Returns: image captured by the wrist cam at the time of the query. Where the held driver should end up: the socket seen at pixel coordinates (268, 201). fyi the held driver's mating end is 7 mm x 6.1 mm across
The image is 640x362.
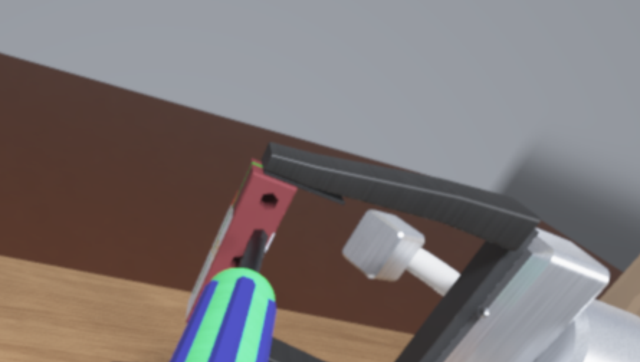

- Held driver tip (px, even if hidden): (259, 236)
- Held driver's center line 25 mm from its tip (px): (251, 260)
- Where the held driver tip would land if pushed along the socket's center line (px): (258, 225)
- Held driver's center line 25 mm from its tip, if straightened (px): (261, 265)
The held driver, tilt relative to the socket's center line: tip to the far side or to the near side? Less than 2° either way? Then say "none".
Far side
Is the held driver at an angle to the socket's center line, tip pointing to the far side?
Yes
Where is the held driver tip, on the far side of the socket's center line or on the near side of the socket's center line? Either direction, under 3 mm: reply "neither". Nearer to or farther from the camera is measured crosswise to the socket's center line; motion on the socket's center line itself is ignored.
Far side
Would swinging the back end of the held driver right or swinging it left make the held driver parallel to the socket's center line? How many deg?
7° right
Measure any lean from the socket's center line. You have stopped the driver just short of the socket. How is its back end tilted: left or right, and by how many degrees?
Left, 7°
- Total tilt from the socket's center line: 9°
